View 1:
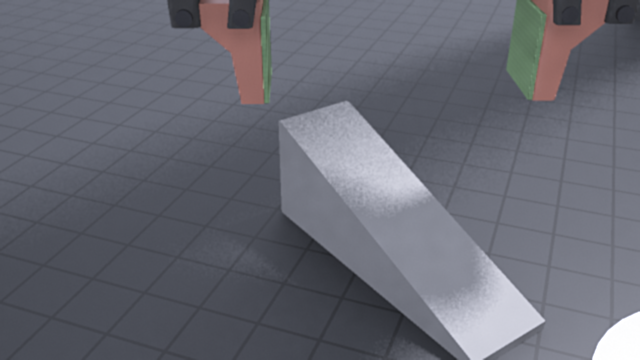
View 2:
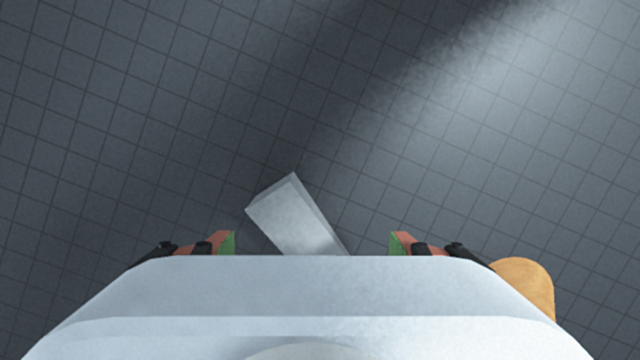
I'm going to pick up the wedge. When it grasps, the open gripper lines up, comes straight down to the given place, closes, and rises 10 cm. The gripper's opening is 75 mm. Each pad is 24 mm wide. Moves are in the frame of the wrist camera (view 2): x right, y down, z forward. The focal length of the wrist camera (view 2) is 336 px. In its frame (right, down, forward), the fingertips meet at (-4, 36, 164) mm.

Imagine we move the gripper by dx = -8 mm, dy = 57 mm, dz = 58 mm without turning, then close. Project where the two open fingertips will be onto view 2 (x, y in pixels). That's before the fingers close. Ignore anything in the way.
(244, 321) and (358, 320)

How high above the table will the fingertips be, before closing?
8 mm

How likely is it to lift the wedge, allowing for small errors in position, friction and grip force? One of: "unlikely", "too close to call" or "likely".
unlikely
